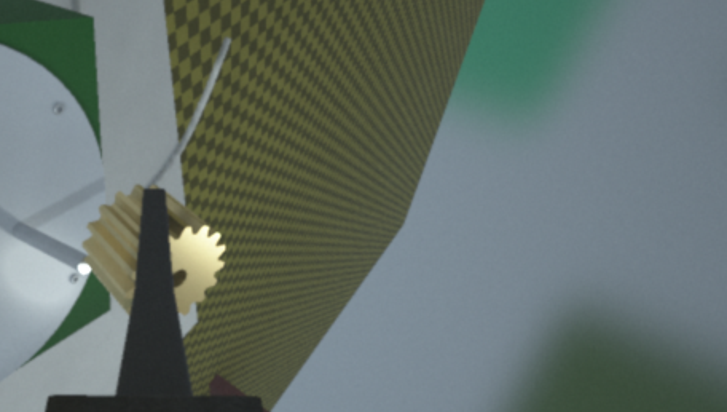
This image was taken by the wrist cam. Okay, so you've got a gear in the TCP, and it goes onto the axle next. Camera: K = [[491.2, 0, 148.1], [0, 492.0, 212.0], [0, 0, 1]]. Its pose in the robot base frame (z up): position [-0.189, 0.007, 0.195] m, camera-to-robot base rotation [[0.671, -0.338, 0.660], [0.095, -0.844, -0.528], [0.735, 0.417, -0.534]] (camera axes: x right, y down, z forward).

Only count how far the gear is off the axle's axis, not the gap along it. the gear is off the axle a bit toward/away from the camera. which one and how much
away, 1.8 mm
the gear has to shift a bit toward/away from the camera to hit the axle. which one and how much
toward, 1.8 mm
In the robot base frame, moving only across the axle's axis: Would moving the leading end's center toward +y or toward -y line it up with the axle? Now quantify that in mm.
9.4 mm -y
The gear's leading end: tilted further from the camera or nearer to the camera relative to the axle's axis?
further
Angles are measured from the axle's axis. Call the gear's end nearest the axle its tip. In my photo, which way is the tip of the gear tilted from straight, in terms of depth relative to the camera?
Away from the camera
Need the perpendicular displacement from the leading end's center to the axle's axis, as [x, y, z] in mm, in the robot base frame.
[-10.5, -9.4, 1.6]
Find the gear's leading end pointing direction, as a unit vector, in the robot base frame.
[0.25, -0.01, -0.97]
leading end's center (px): (131, 232)
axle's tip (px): (86, 264)
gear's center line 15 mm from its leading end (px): (159, 260)
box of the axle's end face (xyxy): [79, 255, 93, 273]
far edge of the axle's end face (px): (92, 266)
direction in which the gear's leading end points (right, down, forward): [-0.54, -0.48, 0.69]
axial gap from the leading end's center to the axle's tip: 9.1 mm
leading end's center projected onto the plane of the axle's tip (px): (109, 223)
